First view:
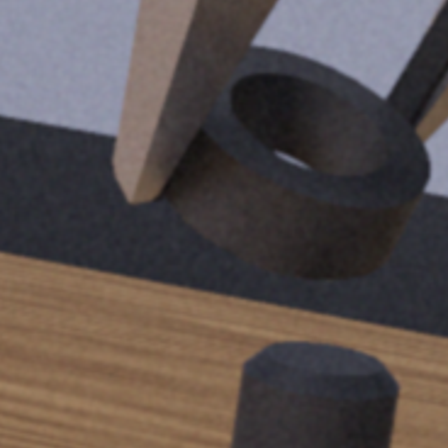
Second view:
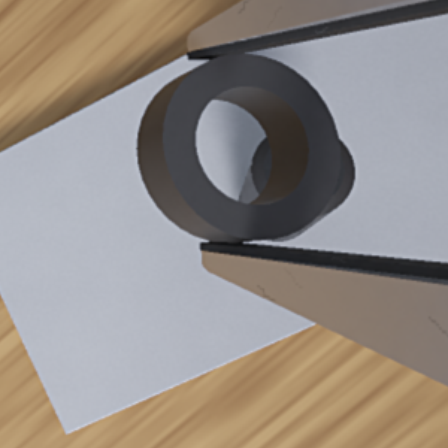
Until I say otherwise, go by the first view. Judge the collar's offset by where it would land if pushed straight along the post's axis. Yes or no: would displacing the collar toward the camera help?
Yes
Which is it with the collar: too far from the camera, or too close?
Too far from the camera, 10.1 mm.
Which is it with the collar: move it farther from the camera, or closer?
Move it closer to the camera, 10.1 mm.
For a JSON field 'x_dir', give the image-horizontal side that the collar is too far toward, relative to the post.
left
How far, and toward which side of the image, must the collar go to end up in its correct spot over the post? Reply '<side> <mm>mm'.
right 7.0mm
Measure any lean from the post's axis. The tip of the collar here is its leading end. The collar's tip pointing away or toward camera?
away
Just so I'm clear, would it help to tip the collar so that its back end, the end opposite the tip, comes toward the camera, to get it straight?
No
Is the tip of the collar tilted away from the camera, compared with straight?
Yes
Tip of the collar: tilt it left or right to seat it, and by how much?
Right by 15°
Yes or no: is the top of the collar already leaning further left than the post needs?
no
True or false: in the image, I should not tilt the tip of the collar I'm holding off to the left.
True
